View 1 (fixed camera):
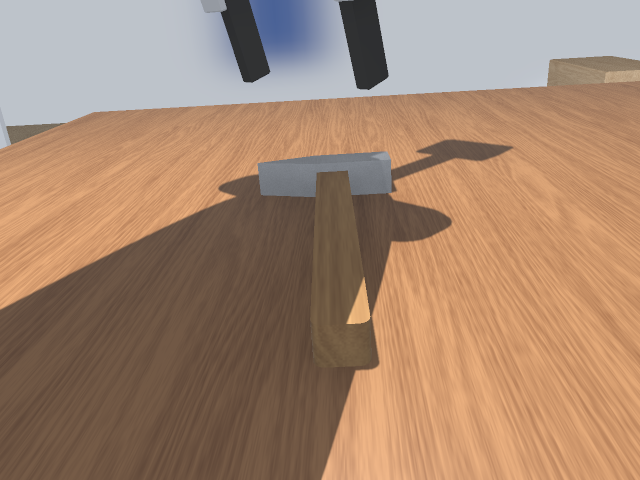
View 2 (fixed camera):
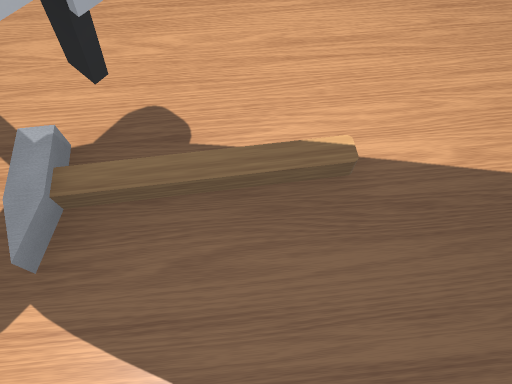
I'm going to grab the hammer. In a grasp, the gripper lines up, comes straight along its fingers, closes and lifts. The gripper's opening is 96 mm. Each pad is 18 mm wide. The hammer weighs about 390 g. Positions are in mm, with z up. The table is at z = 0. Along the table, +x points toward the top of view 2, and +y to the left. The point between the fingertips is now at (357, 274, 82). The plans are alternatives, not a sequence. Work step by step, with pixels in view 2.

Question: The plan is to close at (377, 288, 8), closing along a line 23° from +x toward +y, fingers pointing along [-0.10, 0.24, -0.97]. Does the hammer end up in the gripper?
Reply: Open fingertips: (49, 123) and (73, 237)
Their height above the table: 8 mm
Way in: clear.
The fingers overlap it by 18 mm from their tips.
Width at the pads: 60 mm
Once gripped, the pads press on it about 15° from head-on.
Weight: about 390 g
Center of mass: (59, 182)
The pads can hold that.
Answer: Yes

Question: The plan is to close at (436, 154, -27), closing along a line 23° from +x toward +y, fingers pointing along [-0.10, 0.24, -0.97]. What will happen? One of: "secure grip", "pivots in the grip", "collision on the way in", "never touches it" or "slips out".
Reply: Open fingertips: (236, 95) and (281, 181)
Their height above the table: -27 mm
Way in: a finger hits the hammer at (313, 141).
Answer: collision on the way in

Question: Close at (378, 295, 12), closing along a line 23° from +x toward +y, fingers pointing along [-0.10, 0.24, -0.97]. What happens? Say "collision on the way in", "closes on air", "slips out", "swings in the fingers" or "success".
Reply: Open fingertips: (39, 119) and (60, 233)
Their height above the table: 12 mm
Way in: clear.
The fingers overlap it by 15 mm from their tips.
Width at the pads: 65 mm
Once gripped, the pads press on it about 20° from head-on.
Weight: about 390 g
Center of mass: (59, 182)
The pads can hold that.
Answer: success
